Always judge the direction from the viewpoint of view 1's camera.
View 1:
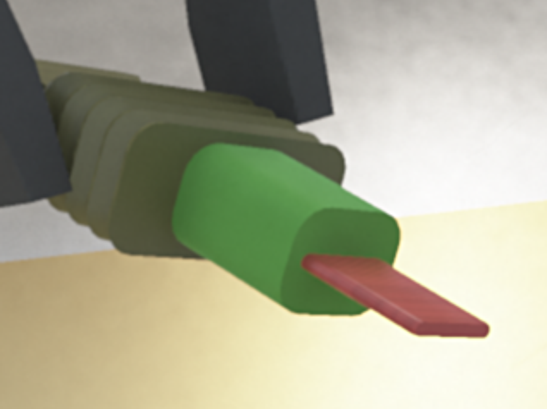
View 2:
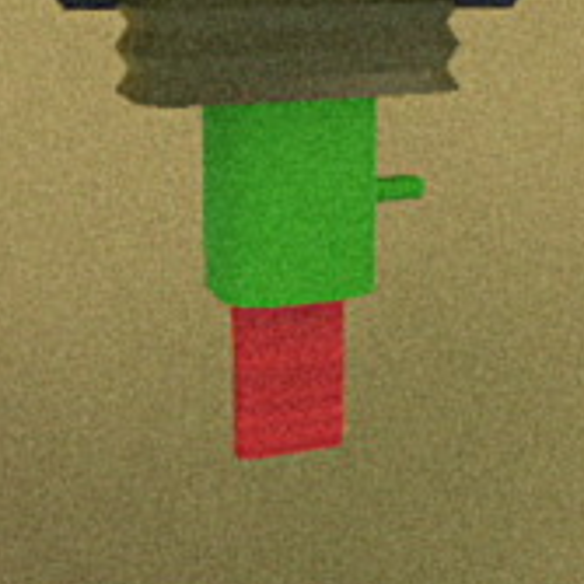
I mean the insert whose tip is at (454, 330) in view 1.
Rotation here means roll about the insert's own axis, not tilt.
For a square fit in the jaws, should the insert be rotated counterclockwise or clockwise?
counterclockwise
